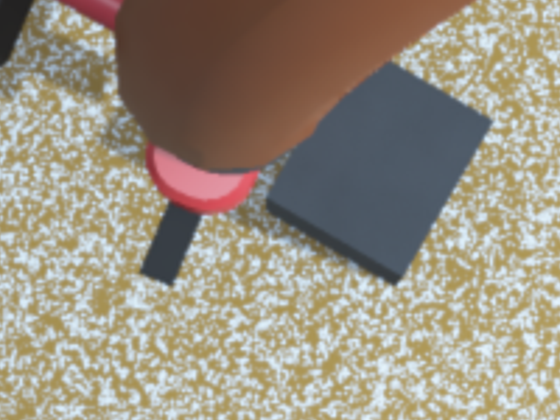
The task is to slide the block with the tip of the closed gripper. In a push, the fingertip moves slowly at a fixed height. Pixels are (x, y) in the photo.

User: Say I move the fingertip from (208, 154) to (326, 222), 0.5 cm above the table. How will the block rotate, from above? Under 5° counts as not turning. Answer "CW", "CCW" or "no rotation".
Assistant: CCW
